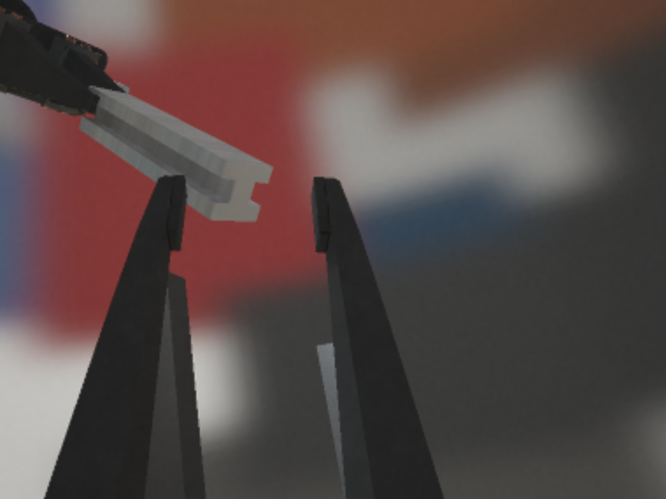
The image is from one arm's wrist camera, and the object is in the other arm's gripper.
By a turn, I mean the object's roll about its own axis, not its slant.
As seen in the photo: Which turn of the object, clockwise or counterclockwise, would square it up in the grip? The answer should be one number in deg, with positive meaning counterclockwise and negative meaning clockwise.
-8
